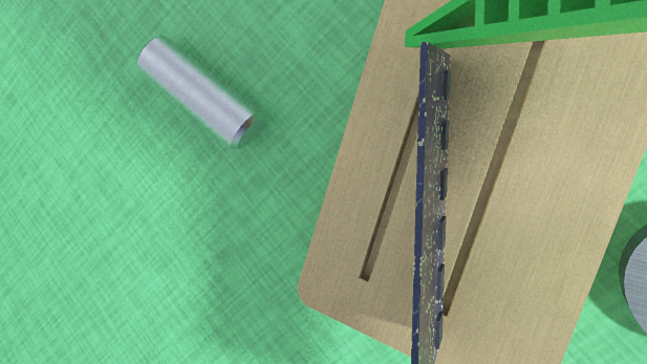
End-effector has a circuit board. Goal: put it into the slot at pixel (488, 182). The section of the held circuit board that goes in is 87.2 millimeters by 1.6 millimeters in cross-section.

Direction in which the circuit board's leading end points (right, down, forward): [0.47, -0.03, 0.88]
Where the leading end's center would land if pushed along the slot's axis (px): [444, 196]
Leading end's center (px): [443, 197]
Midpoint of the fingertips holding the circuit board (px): [418, 216]
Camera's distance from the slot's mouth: 19.5 cm
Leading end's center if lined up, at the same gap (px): [488, 183]
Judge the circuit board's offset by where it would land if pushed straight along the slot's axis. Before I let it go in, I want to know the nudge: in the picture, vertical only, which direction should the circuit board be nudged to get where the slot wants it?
Up
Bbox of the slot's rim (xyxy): [438, 40, 543, 314]
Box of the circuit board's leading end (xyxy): [436, 62, 450, 331]
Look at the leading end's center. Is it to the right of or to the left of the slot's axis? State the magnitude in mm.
Left, 12.3 mm
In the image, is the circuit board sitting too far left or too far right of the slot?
Left
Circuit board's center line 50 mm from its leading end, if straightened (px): [417, 231]
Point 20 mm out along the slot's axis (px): [484, 192]
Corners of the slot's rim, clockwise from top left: [533, 40], [543, 43], [447, 314], [438, 310]
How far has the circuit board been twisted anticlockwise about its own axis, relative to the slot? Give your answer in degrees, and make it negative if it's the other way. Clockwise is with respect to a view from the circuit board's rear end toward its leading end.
+15.5
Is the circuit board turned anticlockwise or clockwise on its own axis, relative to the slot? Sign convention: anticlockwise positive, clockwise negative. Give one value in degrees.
+15.5
